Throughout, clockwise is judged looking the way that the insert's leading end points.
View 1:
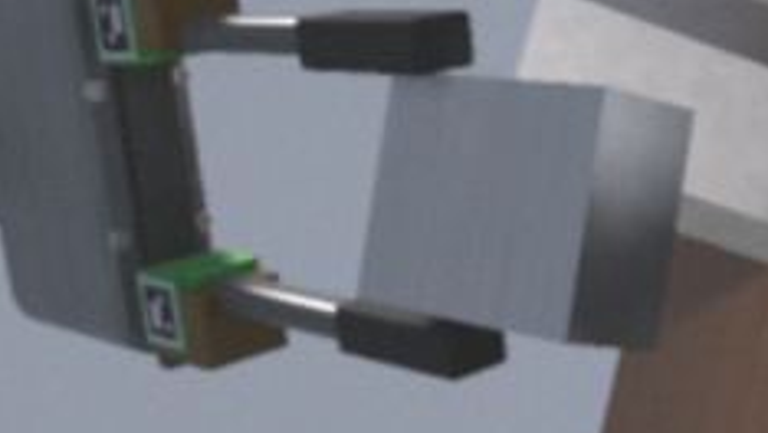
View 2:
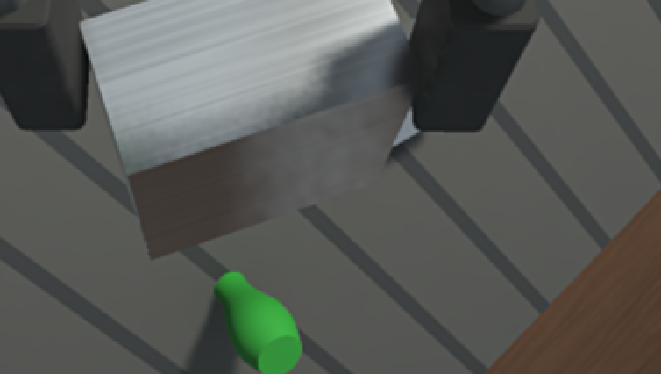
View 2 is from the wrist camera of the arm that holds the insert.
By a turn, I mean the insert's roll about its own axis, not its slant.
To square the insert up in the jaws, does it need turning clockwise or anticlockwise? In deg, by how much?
Clockwise, 19.7°
